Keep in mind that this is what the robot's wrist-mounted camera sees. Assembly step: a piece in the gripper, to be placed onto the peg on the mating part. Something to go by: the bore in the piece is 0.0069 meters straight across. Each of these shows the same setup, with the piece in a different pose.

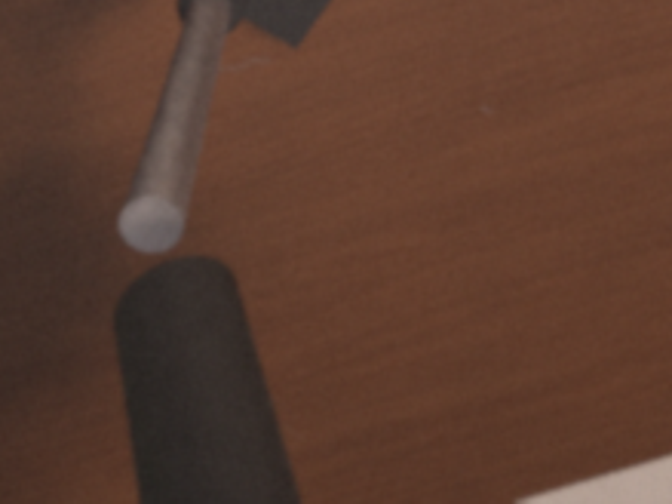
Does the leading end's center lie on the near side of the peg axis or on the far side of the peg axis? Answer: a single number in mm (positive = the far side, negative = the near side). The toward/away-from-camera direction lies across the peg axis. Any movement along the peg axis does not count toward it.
-1.2

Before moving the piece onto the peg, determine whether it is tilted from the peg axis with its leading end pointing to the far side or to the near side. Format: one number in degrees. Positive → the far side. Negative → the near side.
-5

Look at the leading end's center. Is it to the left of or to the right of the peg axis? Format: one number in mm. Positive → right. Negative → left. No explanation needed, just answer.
4.0
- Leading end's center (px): [176, 302]
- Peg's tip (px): [151, 224]
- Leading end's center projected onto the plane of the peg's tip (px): [192, 222]

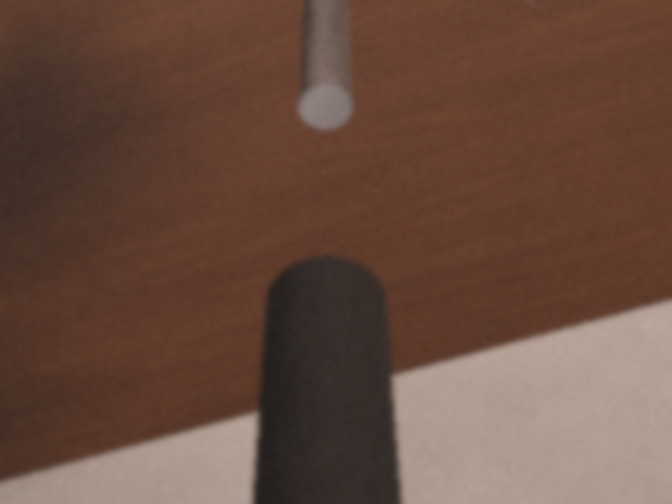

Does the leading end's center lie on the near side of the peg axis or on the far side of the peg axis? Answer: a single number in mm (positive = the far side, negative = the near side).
0.0

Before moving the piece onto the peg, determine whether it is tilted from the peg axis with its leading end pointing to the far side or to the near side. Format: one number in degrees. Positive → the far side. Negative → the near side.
0

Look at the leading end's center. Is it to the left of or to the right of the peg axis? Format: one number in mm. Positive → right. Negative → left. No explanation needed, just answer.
0.0
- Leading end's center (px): [326, 301]
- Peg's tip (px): [325, 107]
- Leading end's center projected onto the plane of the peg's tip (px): [325, 107]

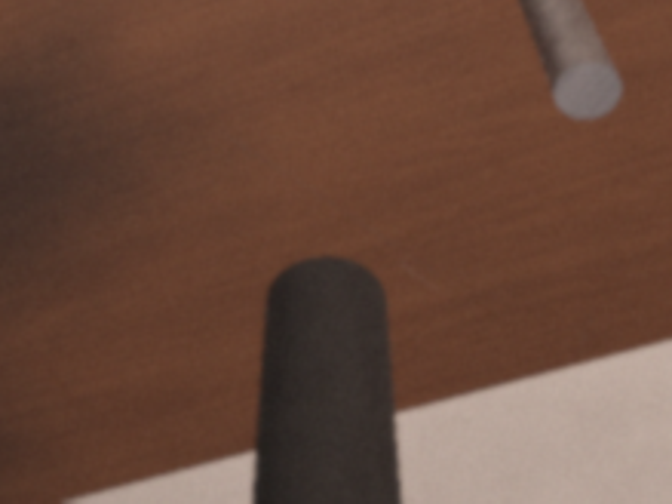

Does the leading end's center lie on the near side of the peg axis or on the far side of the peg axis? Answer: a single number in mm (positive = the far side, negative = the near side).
11.8

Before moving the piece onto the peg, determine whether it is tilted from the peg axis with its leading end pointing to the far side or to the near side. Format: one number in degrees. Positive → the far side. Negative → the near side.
0

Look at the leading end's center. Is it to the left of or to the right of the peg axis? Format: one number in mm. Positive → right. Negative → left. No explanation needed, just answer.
-27.7
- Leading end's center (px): [326, 301]
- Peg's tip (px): [587, 90]
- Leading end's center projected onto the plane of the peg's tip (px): [326, 234]

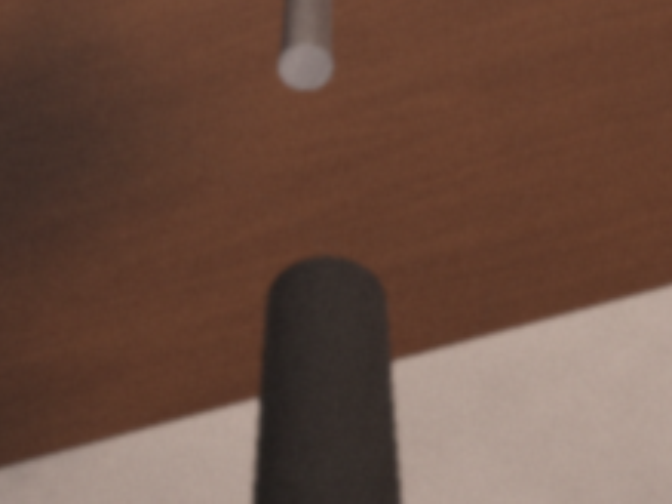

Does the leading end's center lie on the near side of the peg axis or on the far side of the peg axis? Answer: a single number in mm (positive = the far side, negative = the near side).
5.4

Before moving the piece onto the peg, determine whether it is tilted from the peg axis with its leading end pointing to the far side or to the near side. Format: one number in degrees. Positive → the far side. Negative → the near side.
0

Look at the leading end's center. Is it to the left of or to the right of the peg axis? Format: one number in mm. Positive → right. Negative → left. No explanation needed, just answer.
2.5
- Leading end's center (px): [326, 301]
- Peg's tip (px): [305, 67]
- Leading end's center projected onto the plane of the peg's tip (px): [325, 105]

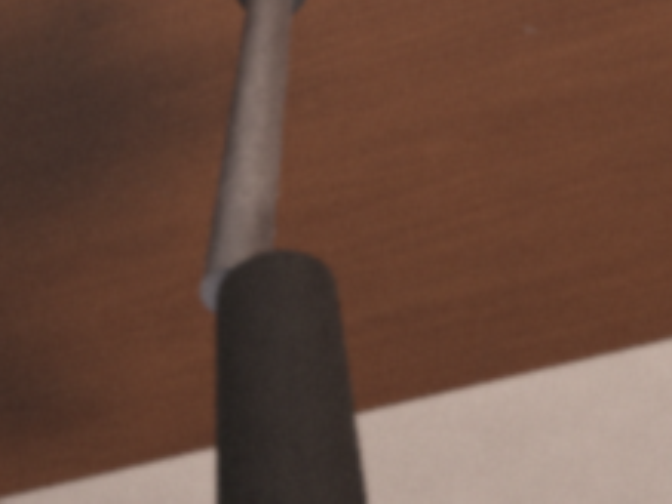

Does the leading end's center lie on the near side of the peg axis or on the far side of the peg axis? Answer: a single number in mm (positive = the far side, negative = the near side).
-1.3

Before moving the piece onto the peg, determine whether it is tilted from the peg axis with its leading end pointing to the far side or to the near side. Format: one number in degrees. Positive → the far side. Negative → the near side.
1

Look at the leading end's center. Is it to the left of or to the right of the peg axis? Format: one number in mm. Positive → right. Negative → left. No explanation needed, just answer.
3.8
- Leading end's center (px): [276, 293]
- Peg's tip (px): [234, 293]
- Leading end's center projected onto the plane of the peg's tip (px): [277, 285]

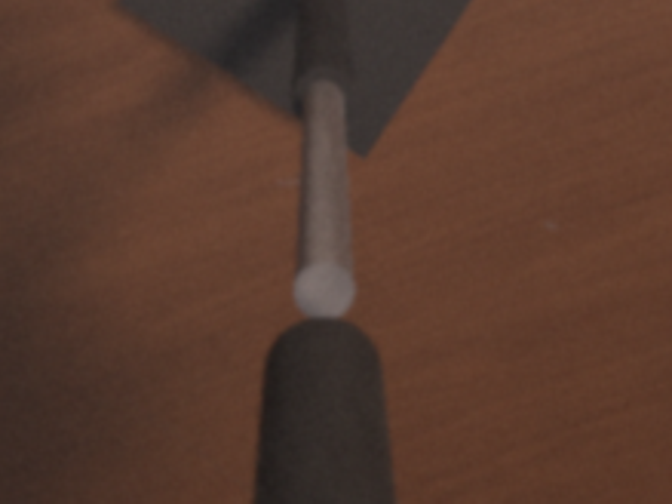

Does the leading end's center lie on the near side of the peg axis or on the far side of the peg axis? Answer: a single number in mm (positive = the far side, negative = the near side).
0.0

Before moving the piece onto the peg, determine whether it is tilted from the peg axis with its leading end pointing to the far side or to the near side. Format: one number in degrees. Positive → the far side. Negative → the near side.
0

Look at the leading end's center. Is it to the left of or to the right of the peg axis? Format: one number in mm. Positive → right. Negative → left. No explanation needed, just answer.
-0.1
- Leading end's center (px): [322, 372]
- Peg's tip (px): [324, 290]
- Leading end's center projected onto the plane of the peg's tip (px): [322, 290]

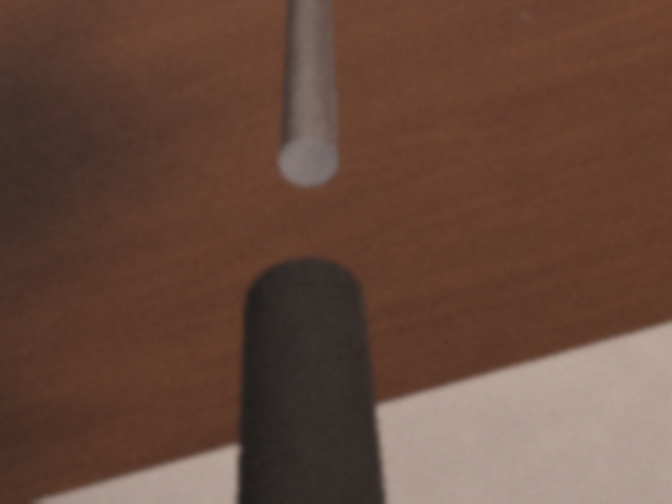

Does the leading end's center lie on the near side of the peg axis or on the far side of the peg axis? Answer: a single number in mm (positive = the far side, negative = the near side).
1.8

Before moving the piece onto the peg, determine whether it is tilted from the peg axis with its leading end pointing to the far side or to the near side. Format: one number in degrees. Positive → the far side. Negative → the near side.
0

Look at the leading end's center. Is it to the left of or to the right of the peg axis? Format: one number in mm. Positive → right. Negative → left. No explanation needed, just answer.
-0.3
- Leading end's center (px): [304, 302]
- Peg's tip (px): [308, 161]
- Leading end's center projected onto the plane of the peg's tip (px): [305, 175]

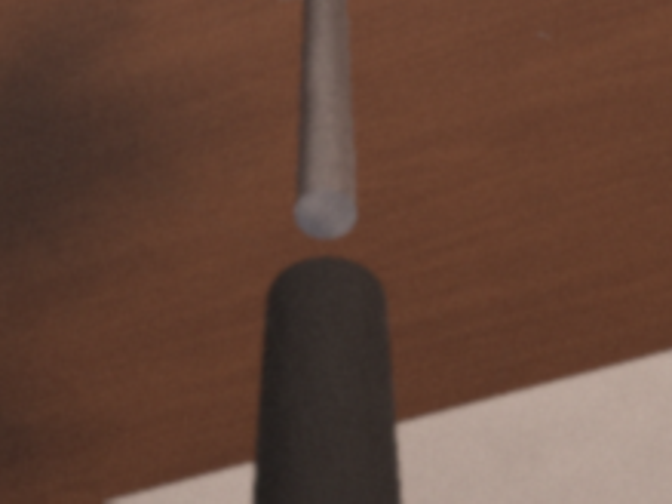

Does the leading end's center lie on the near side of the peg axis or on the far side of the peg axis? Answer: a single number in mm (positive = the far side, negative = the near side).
-0.2

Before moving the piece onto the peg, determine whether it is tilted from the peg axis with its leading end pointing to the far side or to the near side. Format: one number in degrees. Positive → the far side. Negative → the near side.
0

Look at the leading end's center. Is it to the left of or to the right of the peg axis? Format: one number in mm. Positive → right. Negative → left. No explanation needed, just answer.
0.0
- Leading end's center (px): [326, 301]
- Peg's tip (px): [325, 214]
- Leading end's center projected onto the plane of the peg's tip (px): [325, 212]
